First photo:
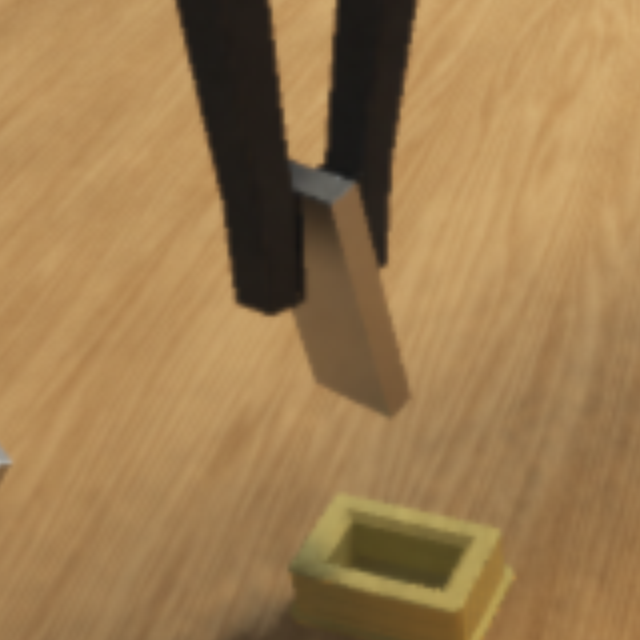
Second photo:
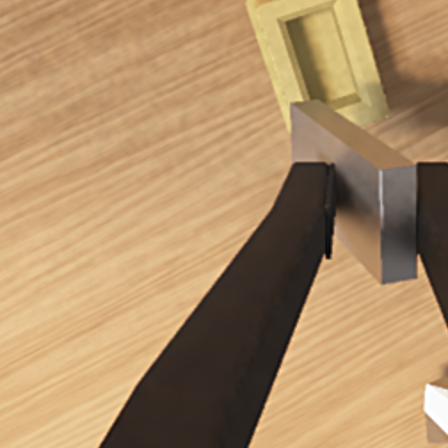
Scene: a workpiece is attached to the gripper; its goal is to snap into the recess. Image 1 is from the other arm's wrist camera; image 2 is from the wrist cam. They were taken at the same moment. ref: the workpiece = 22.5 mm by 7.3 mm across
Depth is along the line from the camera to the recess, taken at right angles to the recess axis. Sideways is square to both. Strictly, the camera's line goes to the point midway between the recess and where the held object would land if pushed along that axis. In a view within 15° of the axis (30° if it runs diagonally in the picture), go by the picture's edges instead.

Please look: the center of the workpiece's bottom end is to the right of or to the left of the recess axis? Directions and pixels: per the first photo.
left
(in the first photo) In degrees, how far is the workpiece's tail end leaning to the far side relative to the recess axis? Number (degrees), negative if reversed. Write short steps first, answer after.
Tip at (363, 391)
50 mm back along its center line: (312, 219)
If it were straight, that would be at (333, 194)
The difference has a component of 18.1 px to the near side
At about 2.45 px/mm, that's 18.1 / 2.45 = 7.4 mm
Its tail end leans asin(7.4 / 50) = 9° that way, so its tip points to the far side
=> -9
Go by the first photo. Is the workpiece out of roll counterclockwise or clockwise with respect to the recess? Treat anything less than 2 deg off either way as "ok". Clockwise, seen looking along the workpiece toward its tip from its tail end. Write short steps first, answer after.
Across its tip, its midline runs from (352, 401) to (373, 380)
Matched to the recess, that would run from (356, 403) to (369, 379)
So it's rolled about 16° clockwise
=> clockwise
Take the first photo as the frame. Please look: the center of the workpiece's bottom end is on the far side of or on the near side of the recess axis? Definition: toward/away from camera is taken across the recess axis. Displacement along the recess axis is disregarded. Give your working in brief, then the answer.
The first photo: tip at (363, 391), recess at (394, 549)
The second photo: tip at (305, 144), recess at (325, 63)
Let g be the gap along the axis, d the offset away from the first photo's camera, and s the offset to the right in the first photo
s ≈ -1.2 mm
In the first photo it looks 35.6 mm out along the axis: 0.72 g + 0.69 d = 35.6
In the second photo it looks -15.3 mm across the axis (right is positive): -0.96 d - 0.26 s = -15.3
Solving: g = 33.9 mm, d = 16.3 mm
=> far side
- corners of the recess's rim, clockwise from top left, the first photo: (350, 515), (465, 541), (441, 585), (323, 556)
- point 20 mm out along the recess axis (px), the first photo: (383, 484)
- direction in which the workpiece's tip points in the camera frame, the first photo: [0.09, 0.57, 0.82]
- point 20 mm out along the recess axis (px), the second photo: (336, 80)
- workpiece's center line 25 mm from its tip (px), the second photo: (337, 172)
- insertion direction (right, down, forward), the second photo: [-0.19, -0.26, 0.95]
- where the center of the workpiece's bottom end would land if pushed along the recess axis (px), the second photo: (290, 108)
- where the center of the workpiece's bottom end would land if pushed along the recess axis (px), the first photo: (381, 503)
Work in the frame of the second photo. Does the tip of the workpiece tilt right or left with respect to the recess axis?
left
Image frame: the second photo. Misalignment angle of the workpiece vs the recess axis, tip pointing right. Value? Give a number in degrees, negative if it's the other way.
-10
